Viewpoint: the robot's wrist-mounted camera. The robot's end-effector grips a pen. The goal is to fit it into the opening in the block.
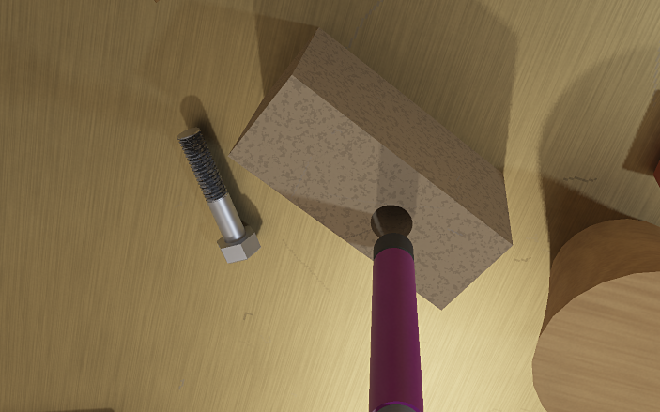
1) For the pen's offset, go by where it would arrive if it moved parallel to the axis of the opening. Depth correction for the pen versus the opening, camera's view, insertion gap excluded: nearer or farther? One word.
nearer
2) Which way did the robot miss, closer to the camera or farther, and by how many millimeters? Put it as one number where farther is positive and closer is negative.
+3.6 mm
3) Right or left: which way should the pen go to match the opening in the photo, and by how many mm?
Left, 1.4 mm
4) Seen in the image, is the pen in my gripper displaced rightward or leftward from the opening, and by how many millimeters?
Rightward, 1.4 mm
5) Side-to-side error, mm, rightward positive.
1.4 mm
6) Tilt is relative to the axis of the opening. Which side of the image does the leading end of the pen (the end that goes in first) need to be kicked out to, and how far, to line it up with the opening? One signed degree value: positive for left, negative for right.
-4°
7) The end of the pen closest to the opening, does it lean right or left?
It leans left.
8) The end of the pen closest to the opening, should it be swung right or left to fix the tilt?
It should be swung right.
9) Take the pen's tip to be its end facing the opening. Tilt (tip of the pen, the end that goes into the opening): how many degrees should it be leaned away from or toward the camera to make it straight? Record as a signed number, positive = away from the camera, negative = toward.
-3°
